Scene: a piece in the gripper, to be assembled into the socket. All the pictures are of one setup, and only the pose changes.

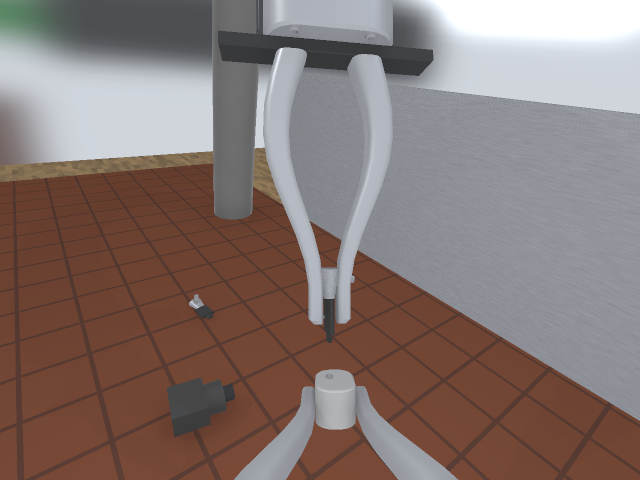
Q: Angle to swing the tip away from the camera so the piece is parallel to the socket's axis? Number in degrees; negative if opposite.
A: 0

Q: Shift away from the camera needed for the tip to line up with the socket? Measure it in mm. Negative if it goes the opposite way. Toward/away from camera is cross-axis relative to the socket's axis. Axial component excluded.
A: -3

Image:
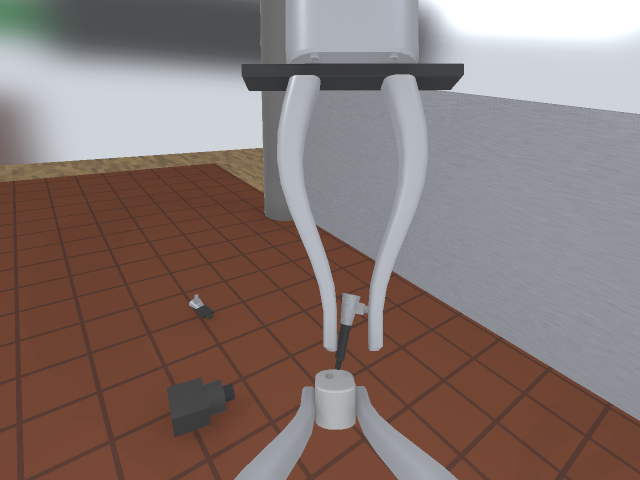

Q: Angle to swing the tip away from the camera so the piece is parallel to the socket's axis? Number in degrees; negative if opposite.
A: 7

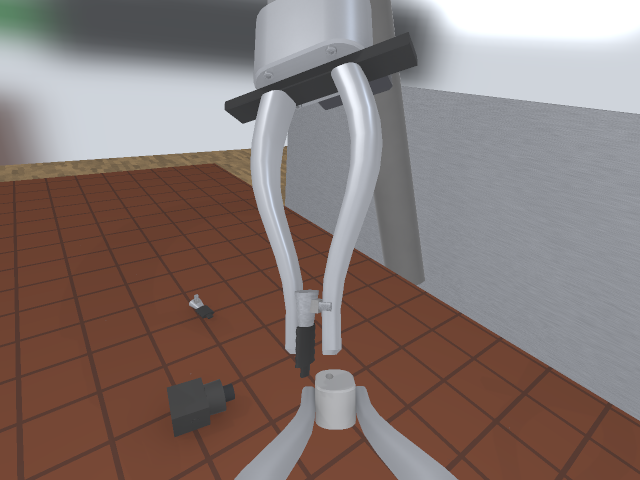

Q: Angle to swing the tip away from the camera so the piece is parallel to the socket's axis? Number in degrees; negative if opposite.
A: 2

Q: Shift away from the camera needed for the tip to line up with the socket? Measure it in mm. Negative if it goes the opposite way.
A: 19

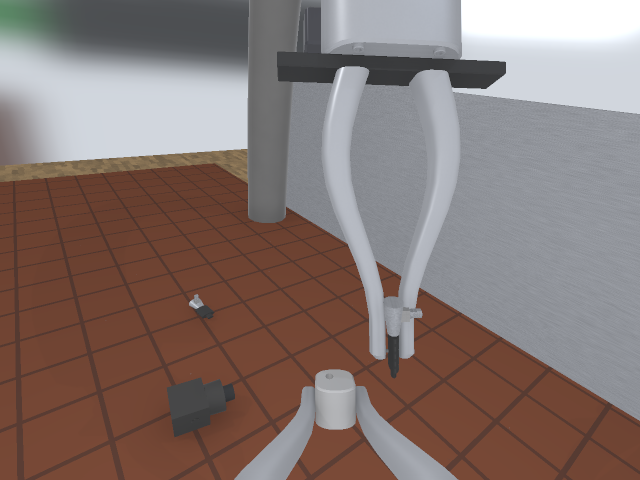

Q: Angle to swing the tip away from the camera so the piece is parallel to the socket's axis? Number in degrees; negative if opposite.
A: -12

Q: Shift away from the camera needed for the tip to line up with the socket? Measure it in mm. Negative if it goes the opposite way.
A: 1

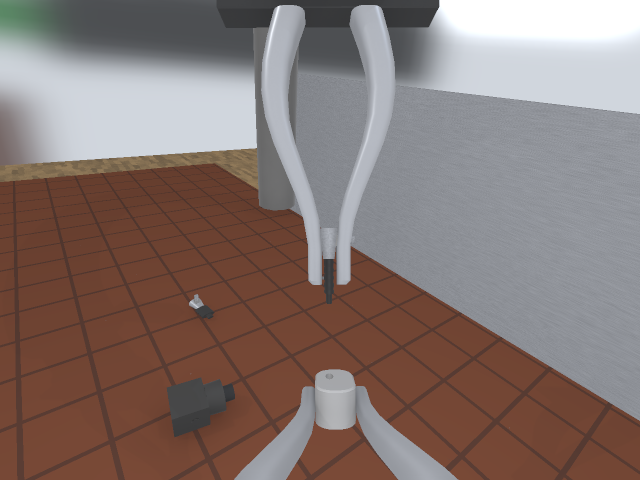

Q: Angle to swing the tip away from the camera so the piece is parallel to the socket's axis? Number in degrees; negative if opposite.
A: 0

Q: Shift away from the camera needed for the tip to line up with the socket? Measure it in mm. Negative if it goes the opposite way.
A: 0

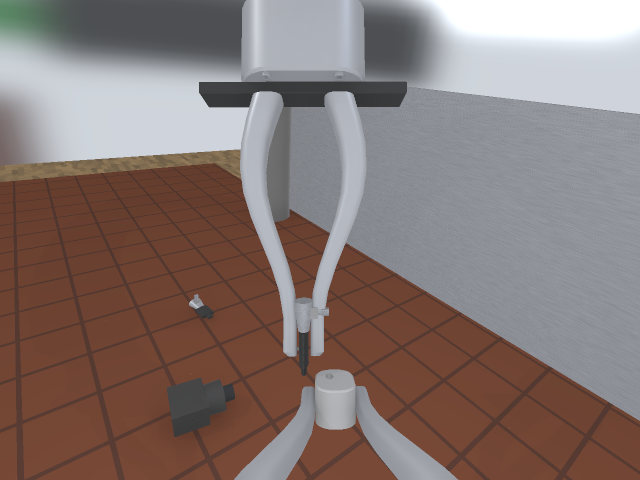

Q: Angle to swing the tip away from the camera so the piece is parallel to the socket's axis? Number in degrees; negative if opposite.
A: -3

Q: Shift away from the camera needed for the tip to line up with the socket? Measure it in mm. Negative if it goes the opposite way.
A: -3

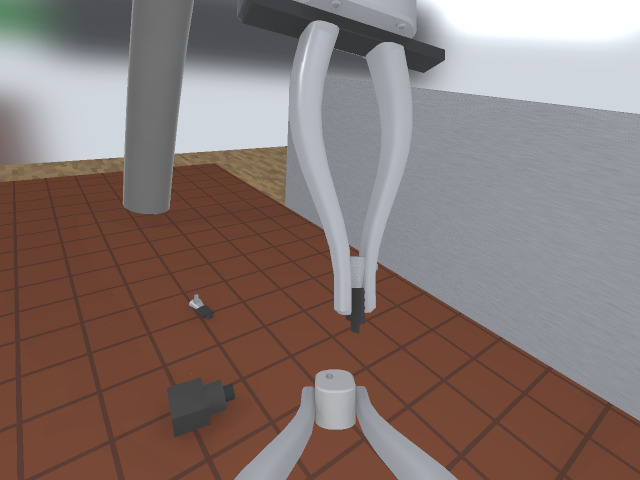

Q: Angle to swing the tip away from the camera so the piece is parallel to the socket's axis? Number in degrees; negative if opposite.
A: 0

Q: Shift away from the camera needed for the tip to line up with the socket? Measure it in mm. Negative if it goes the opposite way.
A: 1

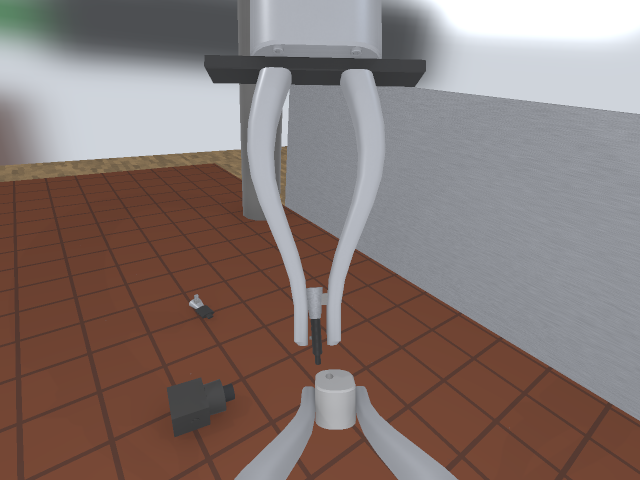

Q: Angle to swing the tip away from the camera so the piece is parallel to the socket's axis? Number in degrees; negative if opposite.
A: 6

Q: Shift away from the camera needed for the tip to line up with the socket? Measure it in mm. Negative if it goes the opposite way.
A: 2
